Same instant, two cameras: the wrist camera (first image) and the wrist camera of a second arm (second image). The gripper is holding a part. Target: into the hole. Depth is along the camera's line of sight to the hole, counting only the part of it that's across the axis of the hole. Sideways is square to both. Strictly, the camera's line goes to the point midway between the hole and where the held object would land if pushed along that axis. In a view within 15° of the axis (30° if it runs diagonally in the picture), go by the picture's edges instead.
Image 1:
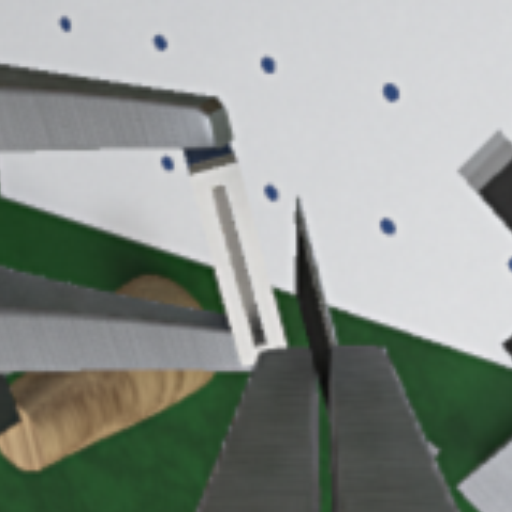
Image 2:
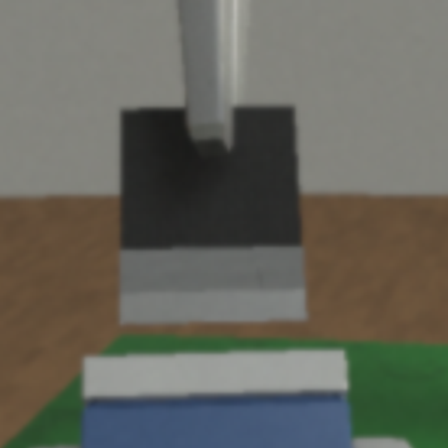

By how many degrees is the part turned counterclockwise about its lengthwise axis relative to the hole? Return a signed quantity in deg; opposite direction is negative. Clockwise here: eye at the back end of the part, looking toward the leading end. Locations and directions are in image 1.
1

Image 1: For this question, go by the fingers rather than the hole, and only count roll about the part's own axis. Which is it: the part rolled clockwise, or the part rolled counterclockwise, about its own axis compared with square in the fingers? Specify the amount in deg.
counterclockwise, 12°

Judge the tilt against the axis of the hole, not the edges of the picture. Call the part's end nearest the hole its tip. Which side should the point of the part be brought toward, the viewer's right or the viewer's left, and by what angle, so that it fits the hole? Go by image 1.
The viewer's left, 9°
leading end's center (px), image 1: (318, 277)
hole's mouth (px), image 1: (240, 267)
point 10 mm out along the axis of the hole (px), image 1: (248, 292)
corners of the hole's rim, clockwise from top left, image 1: (212, 187), (224, 184), (267, 343), (255, 346)
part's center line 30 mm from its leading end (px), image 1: (321, 380)
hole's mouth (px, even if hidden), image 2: (213, 366)
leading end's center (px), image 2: (213, 321)
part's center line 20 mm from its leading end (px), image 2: (209, 180)
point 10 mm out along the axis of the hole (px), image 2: (211, 292)
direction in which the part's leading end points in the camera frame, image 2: [0.02, 0.98, -0.19]
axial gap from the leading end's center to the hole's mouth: 1.10 cm
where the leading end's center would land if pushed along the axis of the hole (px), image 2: (216, 398)
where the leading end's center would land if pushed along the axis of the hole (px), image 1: (306, 251)

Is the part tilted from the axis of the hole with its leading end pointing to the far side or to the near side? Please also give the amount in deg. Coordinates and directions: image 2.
far side, 9°

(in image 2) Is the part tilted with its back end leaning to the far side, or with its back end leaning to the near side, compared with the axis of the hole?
near side
